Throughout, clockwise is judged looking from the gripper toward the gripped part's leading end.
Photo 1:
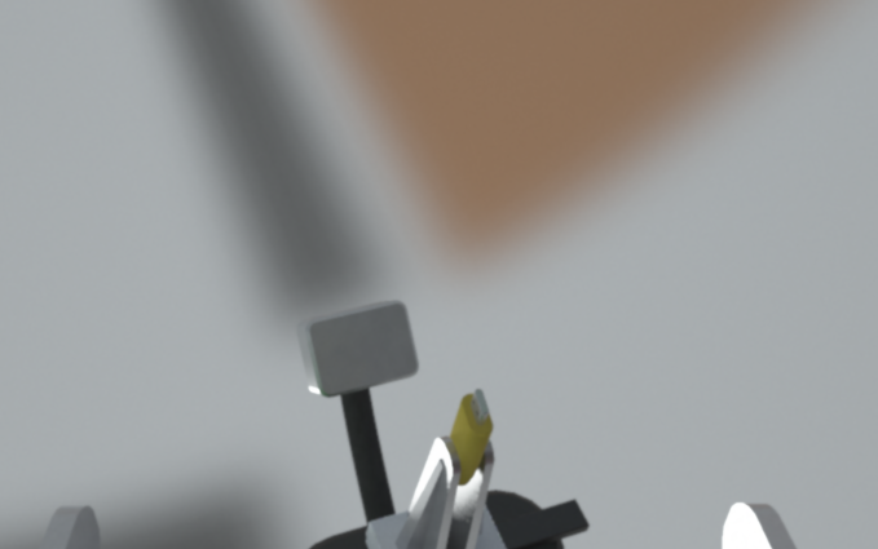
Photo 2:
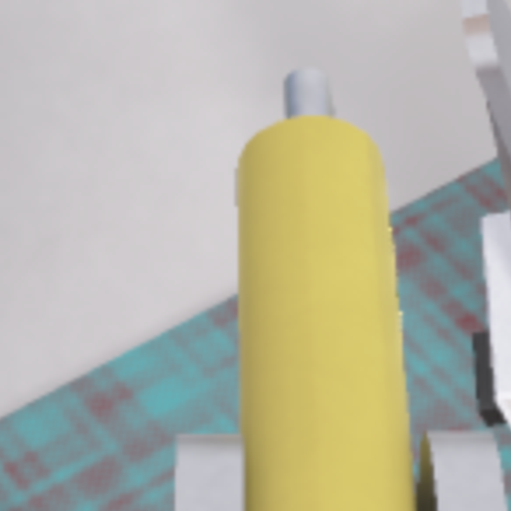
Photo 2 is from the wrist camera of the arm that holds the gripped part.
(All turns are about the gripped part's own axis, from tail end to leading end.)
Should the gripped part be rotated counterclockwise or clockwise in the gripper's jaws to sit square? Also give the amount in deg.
Clockwise, 7 degrees

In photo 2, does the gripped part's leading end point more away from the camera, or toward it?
Away

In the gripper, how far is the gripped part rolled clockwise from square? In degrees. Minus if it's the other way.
-7
